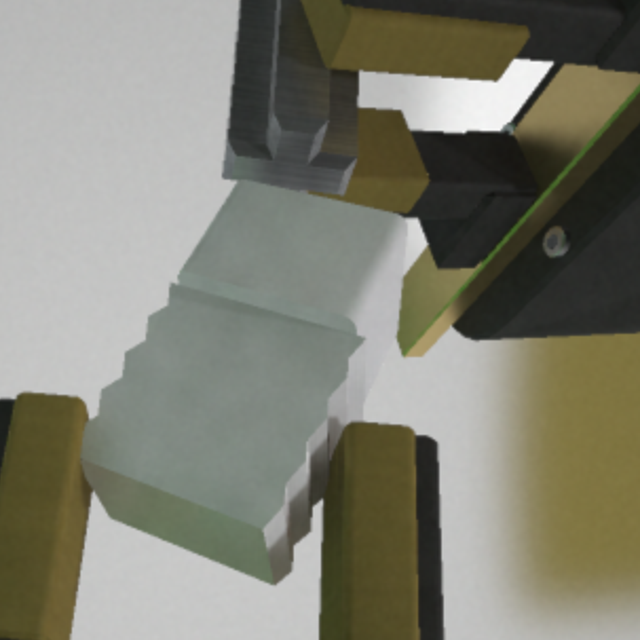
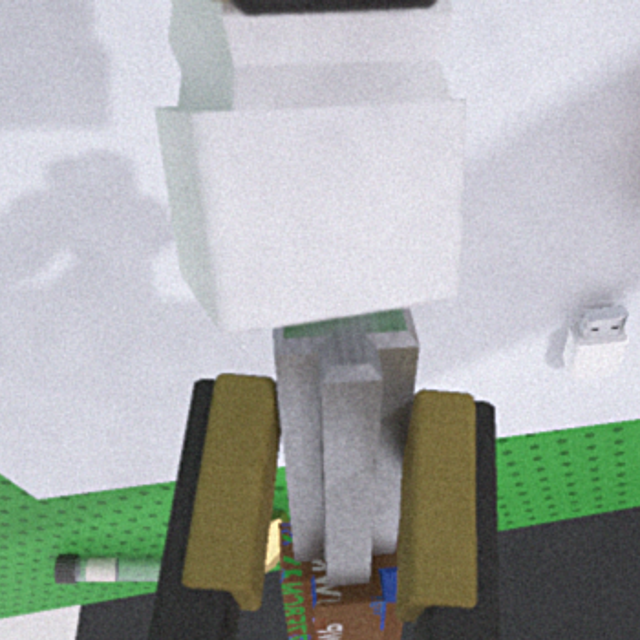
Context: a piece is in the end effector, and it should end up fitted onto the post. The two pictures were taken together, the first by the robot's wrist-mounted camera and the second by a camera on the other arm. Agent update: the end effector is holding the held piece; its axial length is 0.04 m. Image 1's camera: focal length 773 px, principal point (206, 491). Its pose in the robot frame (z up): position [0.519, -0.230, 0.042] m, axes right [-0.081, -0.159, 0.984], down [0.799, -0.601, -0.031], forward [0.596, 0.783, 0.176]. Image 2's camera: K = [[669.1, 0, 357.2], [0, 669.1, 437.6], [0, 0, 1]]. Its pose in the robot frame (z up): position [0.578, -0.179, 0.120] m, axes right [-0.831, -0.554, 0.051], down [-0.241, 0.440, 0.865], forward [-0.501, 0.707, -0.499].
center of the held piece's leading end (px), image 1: (321, 262)
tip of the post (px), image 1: (287, 175)
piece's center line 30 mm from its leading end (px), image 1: (217, 449)
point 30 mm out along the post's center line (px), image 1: (275, 380)
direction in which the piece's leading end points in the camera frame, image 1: [0.45, -0.82, 0.36]
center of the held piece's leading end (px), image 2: (309, 285)
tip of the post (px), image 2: (344, 322)
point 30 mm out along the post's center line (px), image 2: (346, 26)
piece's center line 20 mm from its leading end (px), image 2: (293, 44)
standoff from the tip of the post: 9.5 mm
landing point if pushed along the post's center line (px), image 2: (312, 358)
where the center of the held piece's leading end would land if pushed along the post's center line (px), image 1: (323, 203)
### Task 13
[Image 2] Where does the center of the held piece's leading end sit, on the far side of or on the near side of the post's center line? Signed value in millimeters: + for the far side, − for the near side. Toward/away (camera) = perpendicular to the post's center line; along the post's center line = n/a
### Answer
-5.8
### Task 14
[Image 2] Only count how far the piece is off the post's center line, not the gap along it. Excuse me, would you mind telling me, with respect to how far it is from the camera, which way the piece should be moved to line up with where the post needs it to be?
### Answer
Farther from the camera
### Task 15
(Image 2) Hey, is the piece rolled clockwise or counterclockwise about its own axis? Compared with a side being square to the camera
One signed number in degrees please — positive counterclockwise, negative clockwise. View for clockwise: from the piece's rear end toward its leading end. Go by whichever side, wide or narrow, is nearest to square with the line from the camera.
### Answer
+17
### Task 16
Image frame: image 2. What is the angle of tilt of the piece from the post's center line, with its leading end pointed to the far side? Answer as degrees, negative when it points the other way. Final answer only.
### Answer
-22
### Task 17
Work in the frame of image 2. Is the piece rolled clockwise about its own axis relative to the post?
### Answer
no
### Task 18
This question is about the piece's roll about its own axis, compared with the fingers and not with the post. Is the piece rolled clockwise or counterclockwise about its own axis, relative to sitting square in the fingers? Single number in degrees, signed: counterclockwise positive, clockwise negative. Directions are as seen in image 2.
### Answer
+12
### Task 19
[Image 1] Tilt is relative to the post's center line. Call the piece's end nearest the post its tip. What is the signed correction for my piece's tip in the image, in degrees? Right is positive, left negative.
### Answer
-22°
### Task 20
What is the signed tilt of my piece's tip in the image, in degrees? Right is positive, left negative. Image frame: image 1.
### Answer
22°
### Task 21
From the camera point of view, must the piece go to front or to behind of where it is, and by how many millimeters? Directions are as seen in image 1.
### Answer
To front, 4.9 mm
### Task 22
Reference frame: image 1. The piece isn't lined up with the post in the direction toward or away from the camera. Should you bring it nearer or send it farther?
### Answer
Nearer
